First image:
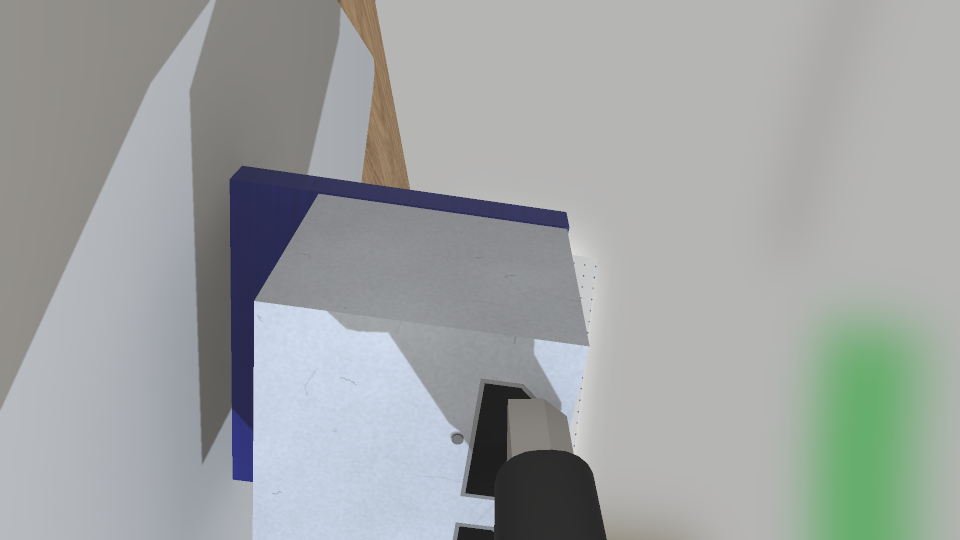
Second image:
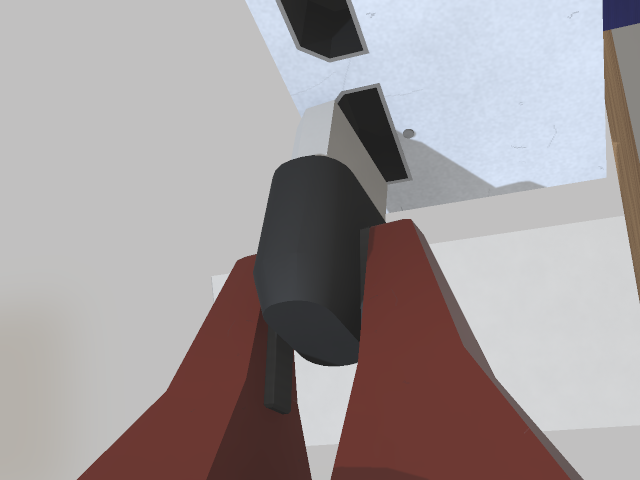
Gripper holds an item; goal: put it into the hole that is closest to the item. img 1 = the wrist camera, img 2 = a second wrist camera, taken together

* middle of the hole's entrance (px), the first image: (503, 444)
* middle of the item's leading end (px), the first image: (535, 454)
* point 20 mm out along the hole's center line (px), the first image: (503, 537)
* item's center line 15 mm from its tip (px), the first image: (543, 524)
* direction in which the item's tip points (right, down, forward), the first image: [-0.01, -0.46, 0.89]
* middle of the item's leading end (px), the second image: (340, 150)
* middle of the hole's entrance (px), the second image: (368, 140)
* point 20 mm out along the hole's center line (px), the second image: (364, 224)
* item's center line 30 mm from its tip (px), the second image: (322, 285)
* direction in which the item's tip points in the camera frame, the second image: [0.10, -0.79, 0.60]
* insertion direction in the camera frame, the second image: [0.07, -0.78, 0.62]
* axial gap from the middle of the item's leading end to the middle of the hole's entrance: 1.4 mm
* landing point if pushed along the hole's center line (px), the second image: (340, 145)
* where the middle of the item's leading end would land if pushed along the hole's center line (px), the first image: (535, 449)

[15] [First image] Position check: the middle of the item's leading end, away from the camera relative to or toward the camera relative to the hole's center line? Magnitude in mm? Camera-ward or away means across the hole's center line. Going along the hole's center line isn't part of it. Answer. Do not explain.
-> away, 1.2 mm

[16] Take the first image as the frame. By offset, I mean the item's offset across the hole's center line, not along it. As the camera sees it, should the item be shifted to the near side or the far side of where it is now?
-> the near side

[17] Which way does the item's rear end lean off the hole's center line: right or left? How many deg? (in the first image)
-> right, 2 deg

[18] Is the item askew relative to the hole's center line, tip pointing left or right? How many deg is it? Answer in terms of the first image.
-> left, 2 deg

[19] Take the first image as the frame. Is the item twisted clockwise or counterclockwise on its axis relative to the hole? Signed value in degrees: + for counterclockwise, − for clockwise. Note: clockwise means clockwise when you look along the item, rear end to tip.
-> 8

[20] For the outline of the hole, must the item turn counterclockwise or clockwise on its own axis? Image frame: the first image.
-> clockwise

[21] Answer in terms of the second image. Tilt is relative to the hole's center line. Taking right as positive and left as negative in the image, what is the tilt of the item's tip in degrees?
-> 2°
